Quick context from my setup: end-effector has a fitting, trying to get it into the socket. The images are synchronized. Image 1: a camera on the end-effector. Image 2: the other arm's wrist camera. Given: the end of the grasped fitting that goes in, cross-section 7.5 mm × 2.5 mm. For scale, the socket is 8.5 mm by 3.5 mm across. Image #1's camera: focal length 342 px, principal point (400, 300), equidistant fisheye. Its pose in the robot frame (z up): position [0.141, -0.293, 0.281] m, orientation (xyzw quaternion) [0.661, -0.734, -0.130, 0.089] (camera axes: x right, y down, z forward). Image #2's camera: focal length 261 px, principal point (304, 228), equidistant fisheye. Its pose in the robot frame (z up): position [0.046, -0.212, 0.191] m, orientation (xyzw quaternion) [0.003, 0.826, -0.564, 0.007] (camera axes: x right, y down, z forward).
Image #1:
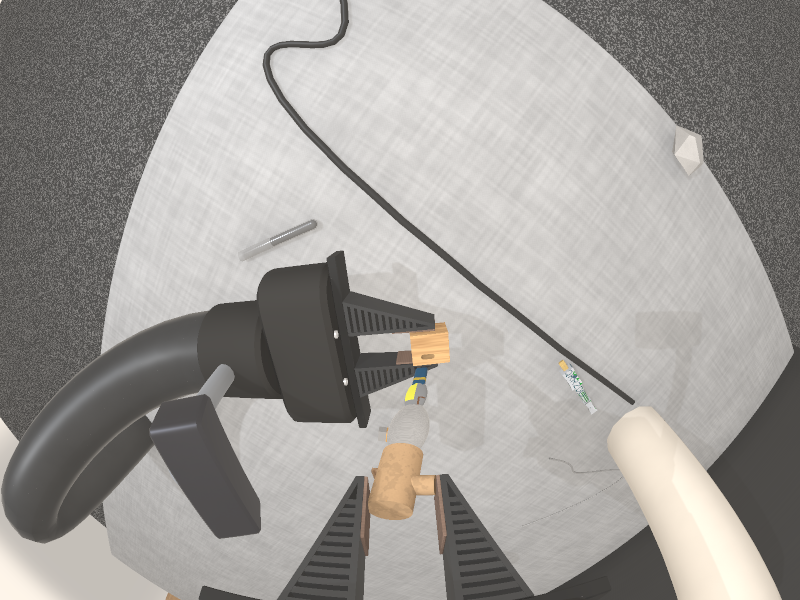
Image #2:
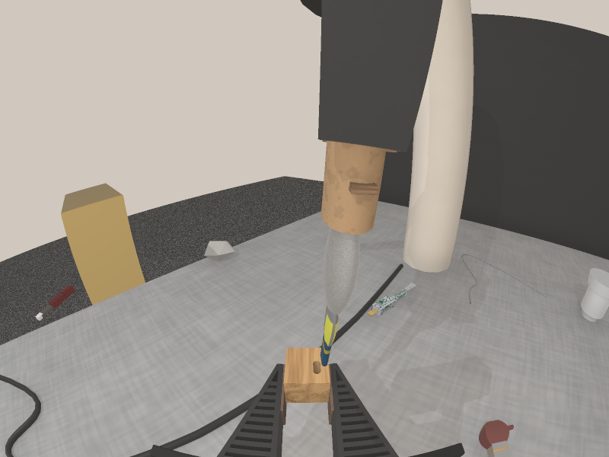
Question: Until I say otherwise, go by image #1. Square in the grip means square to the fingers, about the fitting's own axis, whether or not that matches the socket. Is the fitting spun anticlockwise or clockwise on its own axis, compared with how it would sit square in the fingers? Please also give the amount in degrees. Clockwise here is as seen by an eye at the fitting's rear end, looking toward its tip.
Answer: 11° anticlockwise

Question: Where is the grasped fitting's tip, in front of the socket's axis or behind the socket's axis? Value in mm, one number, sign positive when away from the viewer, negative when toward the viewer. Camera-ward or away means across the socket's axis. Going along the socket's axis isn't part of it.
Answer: 2.4

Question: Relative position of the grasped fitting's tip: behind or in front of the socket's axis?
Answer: Behind

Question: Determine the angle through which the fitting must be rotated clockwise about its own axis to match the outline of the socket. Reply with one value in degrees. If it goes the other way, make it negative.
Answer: 5

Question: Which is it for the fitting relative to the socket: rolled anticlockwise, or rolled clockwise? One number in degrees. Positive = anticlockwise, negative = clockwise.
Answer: 5

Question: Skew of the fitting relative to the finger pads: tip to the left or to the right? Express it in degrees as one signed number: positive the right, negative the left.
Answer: 11

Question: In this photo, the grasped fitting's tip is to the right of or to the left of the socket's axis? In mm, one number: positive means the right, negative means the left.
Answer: -4.7

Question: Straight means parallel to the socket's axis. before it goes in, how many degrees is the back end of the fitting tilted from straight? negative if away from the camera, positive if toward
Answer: -3°

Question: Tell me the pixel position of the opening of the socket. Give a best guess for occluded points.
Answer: (427, 356)

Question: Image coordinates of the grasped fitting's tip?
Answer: (421, 369)

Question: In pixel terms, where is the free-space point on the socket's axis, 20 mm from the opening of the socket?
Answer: (430, 372)

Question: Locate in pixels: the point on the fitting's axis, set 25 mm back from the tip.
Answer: (416, 394)

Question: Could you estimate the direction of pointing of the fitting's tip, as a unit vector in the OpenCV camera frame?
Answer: [0.17, -0.37, 0.91]

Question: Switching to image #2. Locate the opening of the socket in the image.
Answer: (316, 367)

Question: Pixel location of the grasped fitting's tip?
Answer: (323, 359)

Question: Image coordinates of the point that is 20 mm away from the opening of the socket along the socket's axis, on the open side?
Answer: (317, 337)

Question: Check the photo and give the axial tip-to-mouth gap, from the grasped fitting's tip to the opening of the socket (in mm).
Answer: 10.6

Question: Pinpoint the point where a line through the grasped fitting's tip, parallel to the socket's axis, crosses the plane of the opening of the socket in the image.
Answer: (322, 374)

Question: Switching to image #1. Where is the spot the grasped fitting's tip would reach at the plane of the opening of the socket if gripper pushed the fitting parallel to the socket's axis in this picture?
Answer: (420, 361)

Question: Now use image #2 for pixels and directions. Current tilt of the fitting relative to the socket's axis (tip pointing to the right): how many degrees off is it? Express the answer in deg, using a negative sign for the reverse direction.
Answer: -4

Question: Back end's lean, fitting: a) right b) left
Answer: a

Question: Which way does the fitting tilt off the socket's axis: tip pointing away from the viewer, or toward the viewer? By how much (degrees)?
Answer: 10° away

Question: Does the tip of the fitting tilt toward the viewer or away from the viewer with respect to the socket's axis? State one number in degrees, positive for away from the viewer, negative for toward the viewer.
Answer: 10

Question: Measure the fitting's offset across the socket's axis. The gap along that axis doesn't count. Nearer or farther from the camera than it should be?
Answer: nearer
